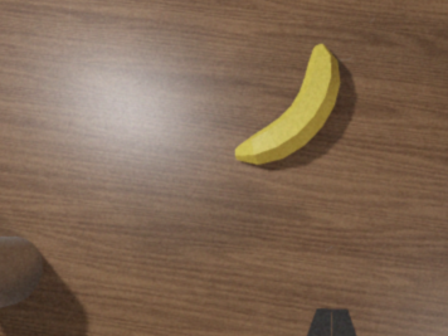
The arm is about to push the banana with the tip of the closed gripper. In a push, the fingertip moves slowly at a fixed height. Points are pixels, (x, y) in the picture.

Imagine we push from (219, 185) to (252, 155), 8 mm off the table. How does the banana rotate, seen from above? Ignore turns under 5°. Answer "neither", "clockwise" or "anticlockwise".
neither
